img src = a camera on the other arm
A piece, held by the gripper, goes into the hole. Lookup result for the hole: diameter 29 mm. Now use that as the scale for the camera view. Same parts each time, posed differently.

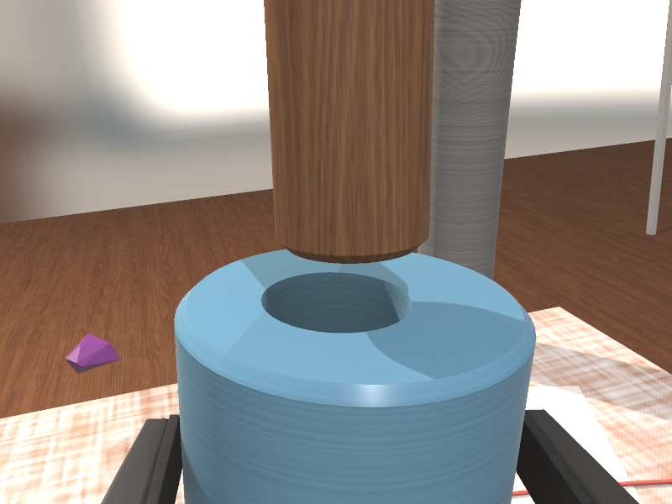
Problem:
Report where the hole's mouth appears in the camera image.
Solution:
(336, 299)

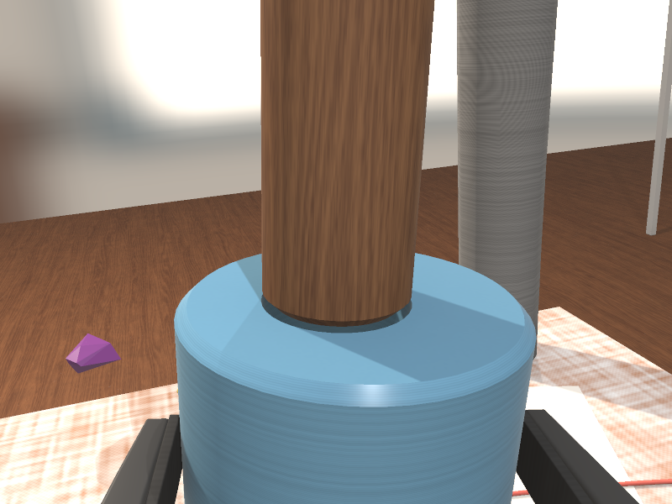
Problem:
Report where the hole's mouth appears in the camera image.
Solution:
(336, 299)

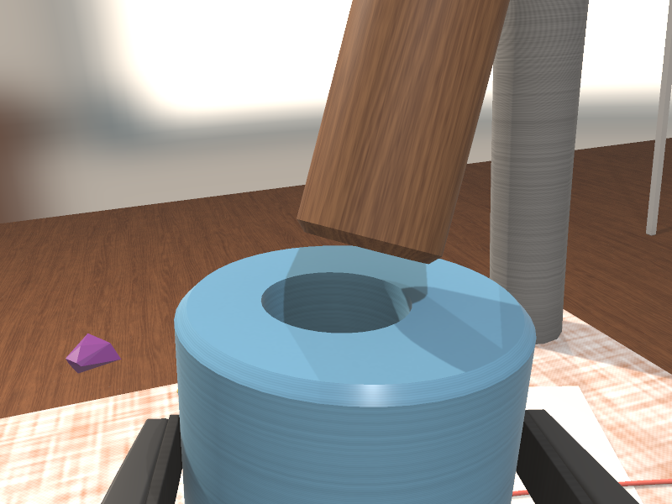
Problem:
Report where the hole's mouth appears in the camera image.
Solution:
(336, 299)

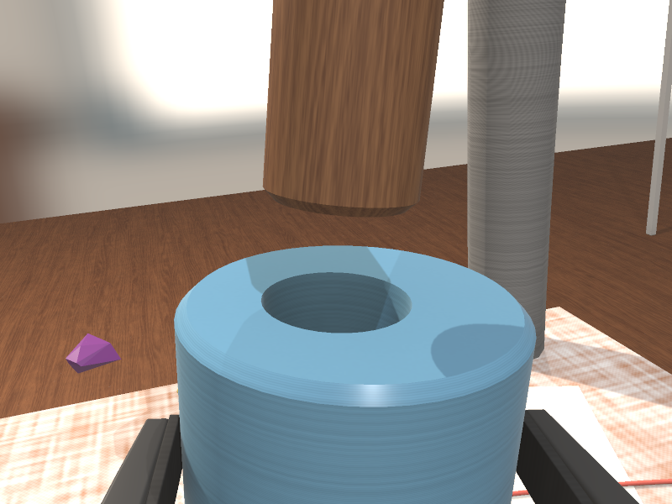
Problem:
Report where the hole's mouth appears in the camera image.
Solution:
(336, 299)

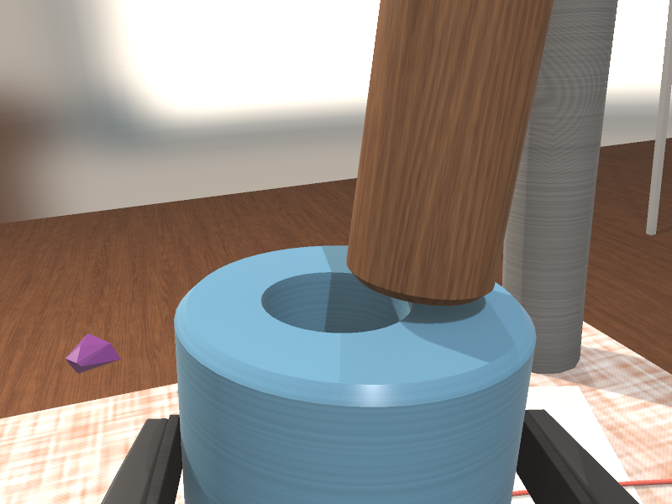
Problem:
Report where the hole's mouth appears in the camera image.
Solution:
(336, 299)

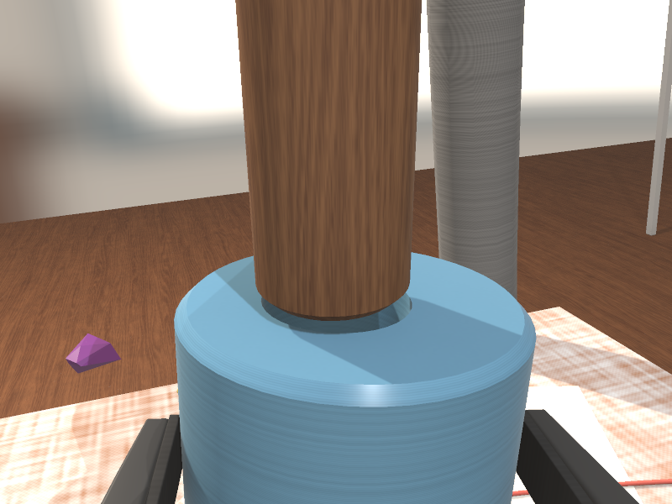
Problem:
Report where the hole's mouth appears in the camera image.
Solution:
(336, 299)

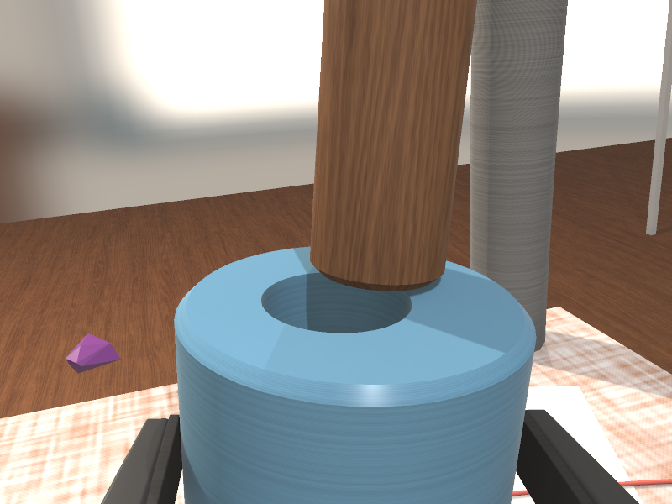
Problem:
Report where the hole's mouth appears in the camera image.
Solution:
(336, 299)
